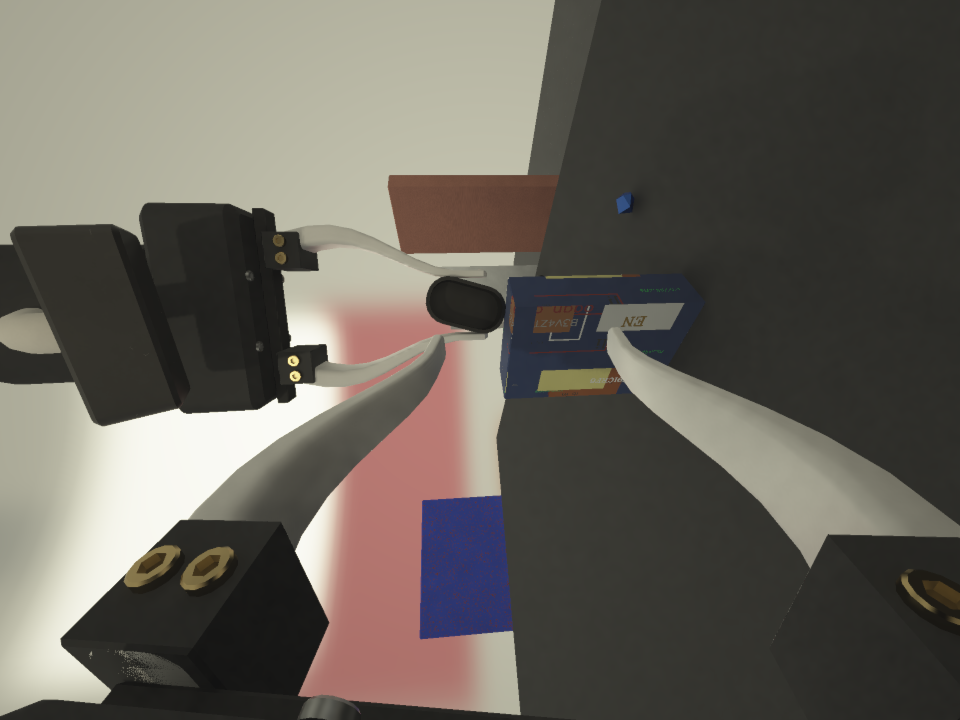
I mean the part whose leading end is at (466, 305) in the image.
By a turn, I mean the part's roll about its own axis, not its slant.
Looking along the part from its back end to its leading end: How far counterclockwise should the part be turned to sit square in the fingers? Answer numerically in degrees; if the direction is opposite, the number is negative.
-16
